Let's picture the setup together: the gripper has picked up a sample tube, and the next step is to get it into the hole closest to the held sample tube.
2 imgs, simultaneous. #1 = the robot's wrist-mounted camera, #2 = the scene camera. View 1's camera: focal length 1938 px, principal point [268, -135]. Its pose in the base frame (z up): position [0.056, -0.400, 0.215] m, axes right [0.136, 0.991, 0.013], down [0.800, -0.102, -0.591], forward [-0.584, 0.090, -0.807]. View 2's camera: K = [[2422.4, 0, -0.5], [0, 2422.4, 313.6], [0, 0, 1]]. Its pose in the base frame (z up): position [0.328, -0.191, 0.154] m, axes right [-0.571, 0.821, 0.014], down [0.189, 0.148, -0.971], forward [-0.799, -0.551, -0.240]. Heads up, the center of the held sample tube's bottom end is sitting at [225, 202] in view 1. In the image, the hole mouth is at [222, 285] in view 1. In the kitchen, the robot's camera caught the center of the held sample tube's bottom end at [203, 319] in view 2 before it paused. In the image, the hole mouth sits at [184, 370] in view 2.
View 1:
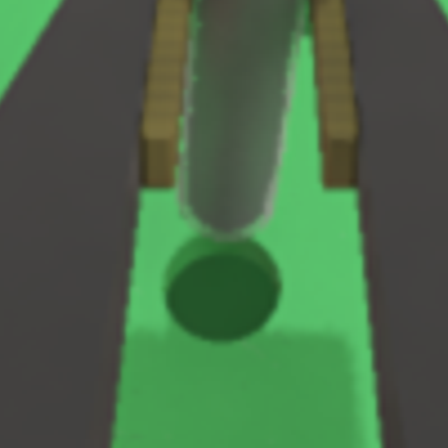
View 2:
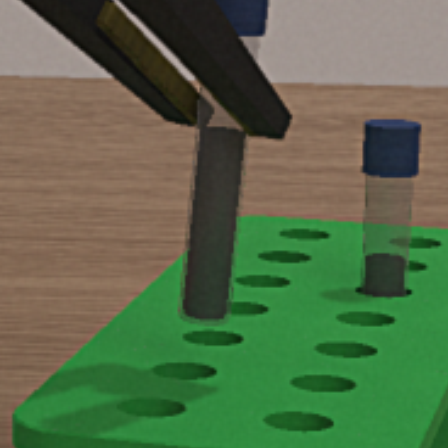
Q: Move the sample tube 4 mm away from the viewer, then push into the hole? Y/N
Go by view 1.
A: No. That move goes the wrong way. Tilt the sample tube's rear end 3.5 deg to the left, pivoting on its bottom. Move the sample tube 4 mm toward the viewer. Then push it straight in.
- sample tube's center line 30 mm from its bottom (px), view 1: [246, 23]
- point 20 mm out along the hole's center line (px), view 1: [220, 188]
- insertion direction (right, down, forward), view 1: [-0.01, 0.59, 0.81]
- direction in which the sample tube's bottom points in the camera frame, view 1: [-0.07, 0.61, 0.79]
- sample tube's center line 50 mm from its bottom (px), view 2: [233, 29]
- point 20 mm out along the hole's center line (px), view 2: [188, 256]
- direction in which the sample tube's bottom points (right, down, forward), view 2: [-0.08, 0.96, 0.26]
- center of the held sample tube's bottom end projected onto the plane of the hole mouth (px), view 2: [202, 366]
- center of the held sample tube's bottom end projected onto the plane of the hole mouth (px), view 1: [226, 241]
